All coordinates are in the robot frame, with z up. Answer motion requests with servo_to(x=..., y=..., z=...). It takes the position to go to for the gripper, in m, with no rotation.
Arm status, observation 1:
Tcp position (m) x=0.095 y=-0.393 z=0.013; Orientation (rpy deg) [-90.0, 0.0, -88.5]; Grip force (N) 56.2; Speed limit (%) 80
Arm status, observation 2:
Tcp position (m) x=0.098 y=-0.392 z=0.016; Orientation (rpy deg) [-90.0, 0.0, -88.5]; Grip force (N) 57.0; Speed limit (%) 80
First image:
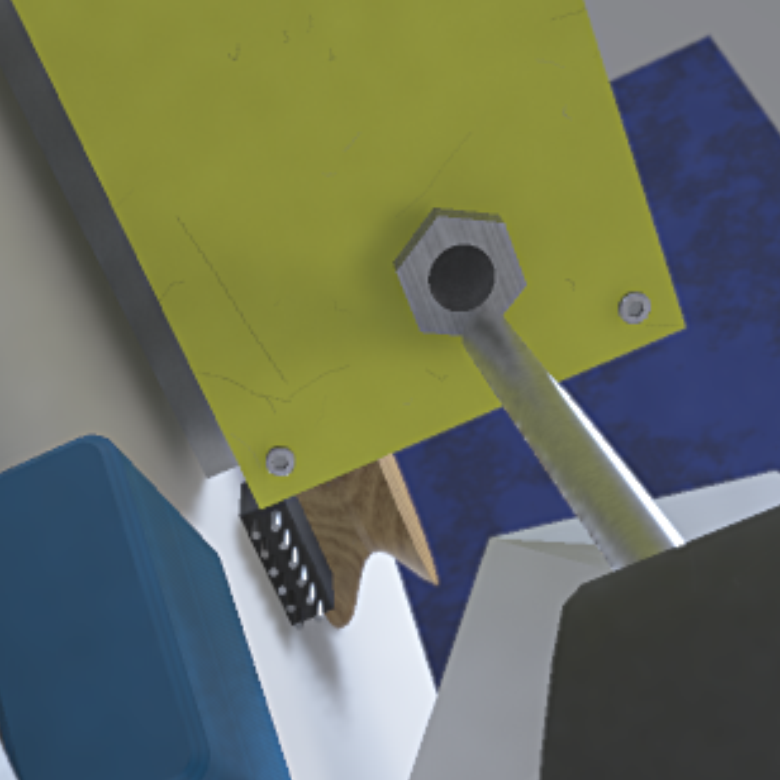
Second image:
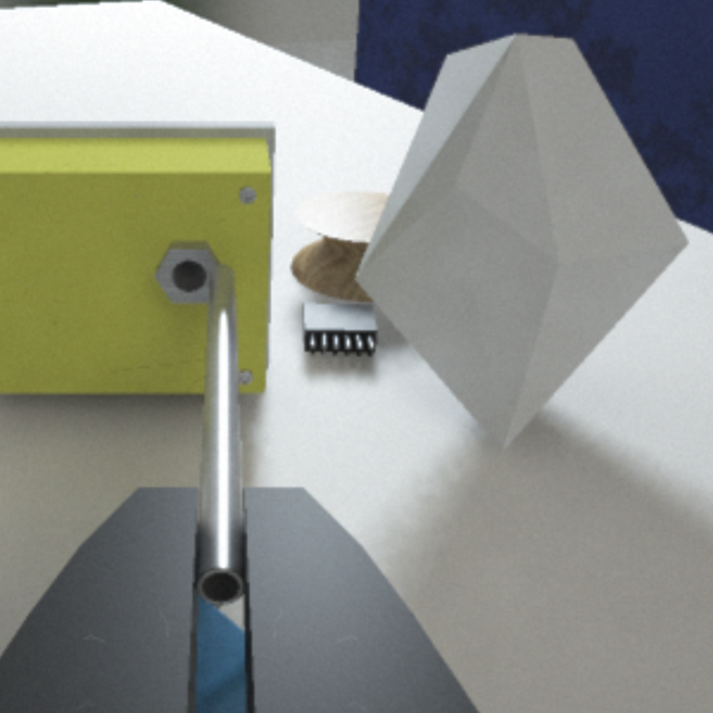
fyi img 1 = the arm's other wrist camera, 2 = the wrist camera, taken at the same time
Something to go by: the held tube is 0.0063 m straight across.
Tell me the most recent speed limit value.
80%
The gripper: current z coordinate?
0.016 m
